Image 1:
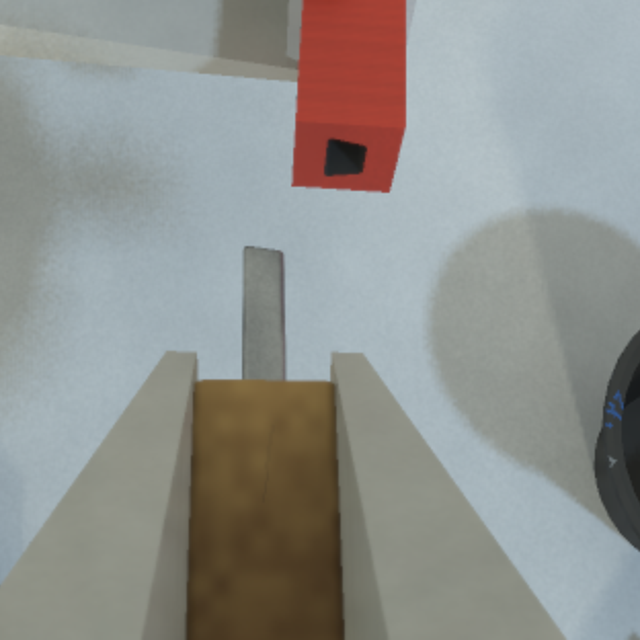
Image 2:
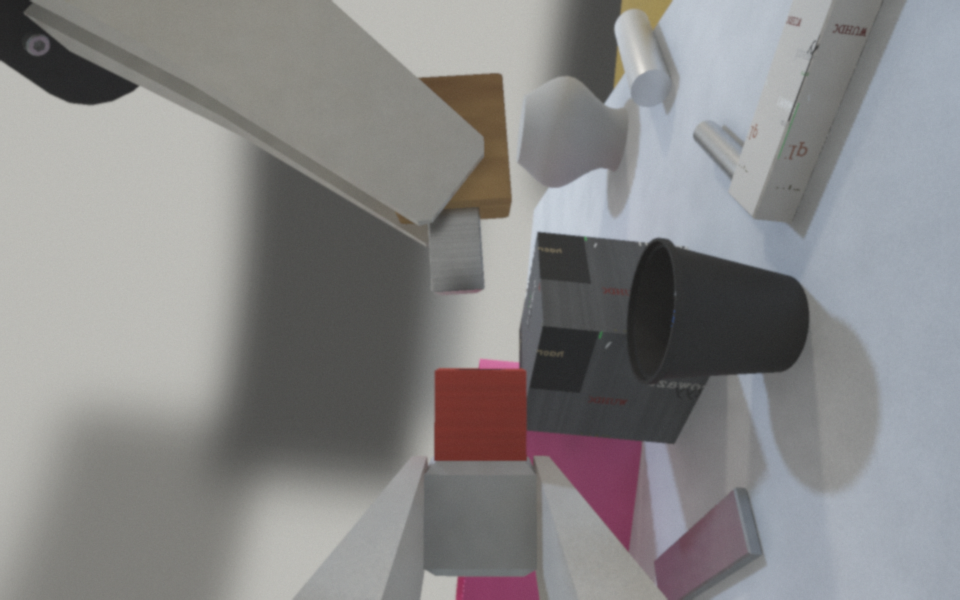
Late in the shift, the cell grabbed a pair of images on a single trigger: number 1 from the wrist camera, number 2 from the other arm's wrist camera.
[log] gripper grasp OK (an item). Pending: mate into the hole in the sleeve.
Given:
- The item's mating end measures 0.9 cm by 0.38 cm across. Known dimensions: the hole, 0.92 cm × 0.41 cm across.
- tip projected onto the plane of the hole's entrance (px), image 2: (458, 371)
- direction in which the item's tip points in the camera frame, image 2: [0.07, 0.99, -0.15]
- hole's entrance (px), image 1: (345, 158)
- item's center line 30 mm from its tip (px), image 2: (448, 126)

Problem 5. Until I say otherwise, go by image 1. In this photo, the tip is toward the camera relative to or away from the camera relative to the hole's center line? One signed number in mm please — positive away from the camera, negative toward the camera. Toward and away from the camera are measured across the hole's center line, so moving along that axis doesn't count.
-3.9

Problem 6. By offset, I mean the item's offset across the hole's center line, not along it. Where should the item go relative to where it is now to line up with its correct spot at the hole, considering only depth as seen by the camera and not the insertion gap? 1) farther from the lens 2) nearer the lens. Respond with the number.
1
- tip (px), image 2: (458, 292)
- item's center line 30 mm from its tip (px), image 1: (264, 615)
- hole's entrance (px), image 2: (480, 369)
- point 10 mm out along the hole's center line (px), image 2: (480, 314)

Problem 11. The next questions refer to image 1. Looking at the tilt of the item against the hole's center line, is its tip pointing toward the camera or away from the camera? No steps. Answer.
away
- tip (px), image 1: (263, 264)
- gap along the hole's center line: 13.3 mm
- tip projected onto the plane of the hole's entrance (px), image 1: (272, 138)

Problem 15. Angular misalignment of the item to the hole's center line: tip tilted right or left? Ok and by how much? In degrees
left, 4 degrees
